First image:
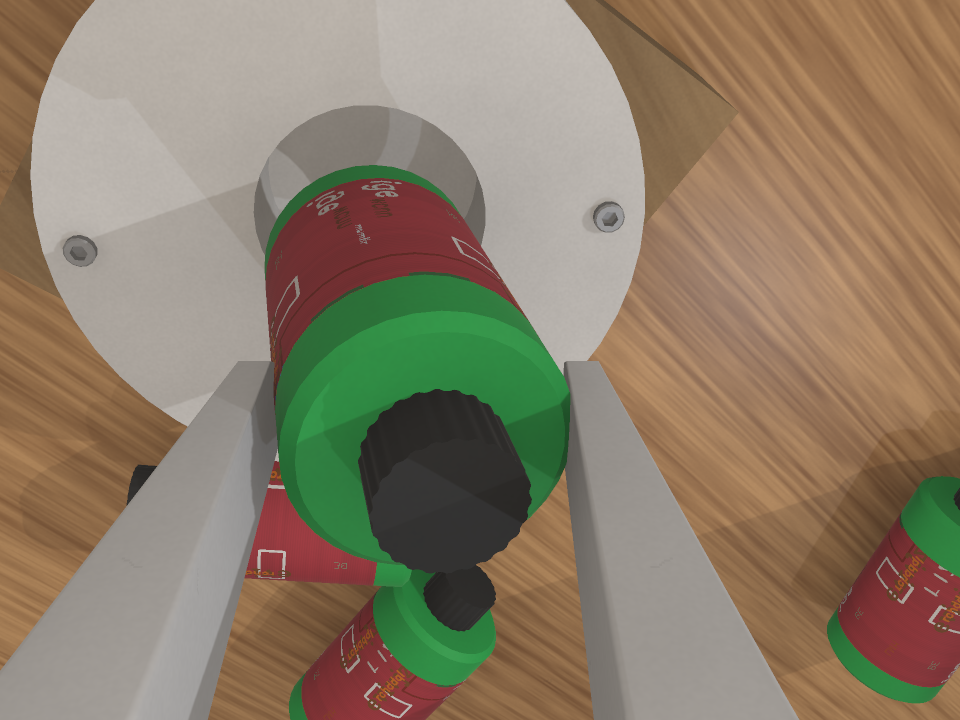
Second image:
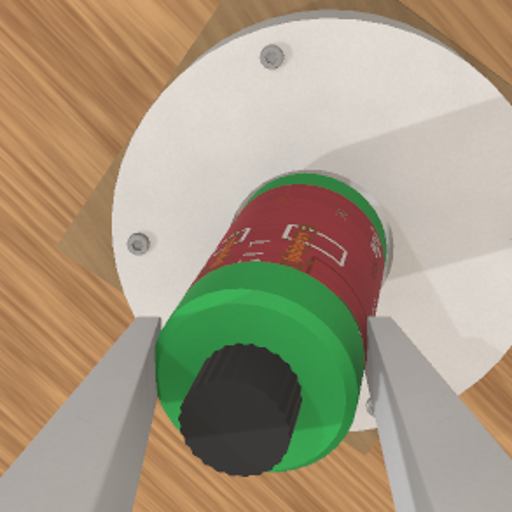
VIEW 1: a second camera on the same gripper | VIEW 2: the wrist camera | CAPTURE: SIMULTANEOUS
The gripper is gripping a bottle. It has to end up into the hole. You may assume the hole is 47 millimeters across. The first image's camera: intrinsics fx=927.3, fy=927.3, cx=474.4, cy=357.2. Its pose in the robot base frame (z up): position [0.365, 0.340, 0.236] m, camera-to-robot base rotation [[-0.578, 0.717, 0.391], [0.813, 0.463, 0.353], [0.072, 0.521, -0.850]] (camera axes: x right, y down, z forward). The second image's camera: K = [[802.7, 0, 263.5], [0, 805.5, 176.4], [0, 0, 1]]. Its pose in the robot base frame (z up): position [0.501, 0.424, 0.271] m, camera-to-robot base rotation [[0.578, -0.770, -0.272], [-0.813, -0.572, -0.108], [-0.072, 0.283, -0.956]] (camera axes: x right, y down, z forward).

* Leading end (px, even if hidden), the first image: [369, 263]
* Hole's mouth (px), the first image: [371, 219]
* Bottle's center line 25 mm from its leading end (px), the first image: [387, 316]
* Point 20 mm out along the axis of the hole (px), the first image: [368, 262]
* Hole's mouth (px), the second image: [309, 249]
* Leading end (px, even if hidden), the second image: [311, 242]
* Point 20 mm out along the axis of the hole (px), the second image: [308, 278]
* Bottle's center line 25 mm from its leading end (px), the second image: [293, 284]
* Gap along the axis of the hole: 8.8 mm
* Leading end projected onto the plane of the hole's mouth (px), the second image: [311, 231]
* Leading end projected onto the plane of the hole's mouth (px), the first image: [370, 244]
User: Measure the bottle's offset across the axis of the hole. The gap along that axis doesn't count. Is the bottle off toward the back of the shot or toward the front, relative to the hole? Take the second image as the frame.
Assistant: Toward the front
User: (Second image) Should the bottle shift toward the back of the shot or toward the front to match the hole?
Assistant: Toward the back
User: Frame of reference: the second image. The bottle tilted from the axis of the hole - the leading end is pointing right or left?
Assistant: Right
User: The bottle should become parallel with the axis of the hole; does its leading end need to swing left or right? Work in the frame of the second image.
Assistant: Left
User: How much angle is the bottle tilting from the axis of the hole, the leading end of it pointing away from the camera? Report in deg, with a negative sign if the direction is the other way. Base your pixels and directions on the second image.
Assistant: -3
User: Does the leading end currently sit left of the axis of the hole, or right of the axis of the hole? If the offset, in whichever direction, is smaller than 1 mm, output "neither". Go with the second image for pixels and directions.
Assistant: neither
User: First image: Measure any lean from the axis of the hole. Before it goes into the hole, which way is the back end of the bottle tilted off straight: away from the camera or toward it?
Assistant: The back end is tilted 4° toward the camera.
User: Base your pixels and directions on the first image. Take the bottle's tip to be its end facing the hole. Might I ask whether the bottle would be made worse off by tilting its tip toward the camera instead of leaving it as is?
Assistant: No
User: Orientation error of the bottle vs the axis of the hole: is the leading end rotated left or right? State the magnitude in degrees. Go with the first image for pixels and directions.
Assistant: 8° left
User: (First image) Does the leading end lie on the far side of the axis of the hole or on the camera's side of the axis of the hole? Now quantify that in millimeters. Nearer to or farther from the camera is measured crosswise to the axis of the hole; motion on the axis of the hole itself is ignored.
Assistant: 5.6 mm to the far side
